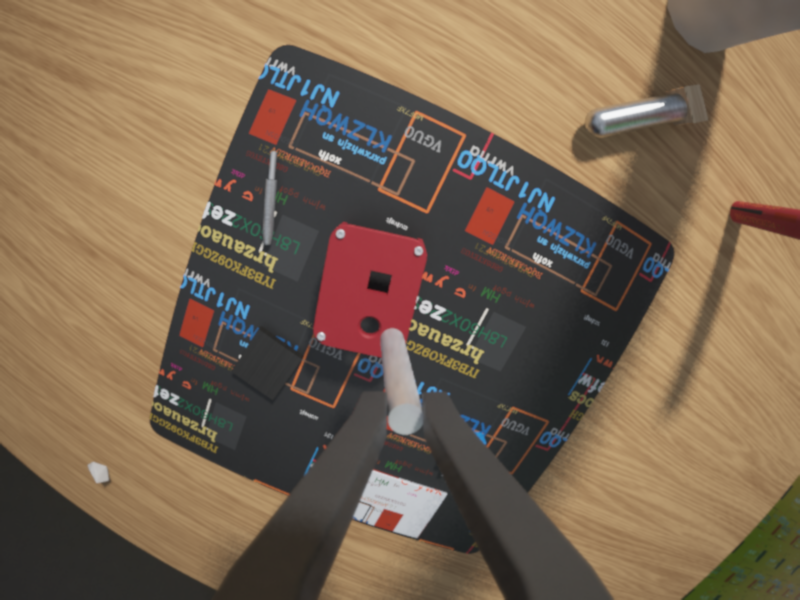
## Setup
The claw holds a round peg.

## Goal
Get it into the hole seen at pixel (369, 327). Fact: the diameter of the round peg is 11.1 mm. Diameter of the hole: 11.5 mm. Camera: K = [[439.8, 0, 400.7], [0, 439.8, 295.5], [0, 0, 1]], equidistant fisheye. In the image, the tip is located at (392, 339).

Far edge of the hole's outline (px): (368, 336)
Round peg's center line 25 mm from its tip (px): (395, 359)
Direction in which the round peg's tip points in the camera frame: [-0.08, -0.23, 0.97]
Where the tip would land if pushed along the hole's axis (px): (393, 310)
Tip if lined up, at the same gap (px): (363, 359)

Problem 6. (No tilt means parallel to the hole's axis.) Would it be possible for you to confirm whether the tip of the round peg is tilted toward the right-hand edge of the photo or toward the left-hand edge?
It is tilted toward the left-hand edge.

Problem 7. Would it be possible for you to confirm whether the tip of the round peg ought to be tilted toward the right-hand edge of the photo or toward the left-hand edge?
It ought to be tilted toward the right-hand edge.

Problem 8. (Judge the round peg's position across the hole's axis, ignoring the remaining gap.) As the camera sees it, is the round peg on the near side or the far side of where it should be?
the near side

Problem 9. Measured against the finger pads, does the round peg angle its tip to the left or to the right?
Left

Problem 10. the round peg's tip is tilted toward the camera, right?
no
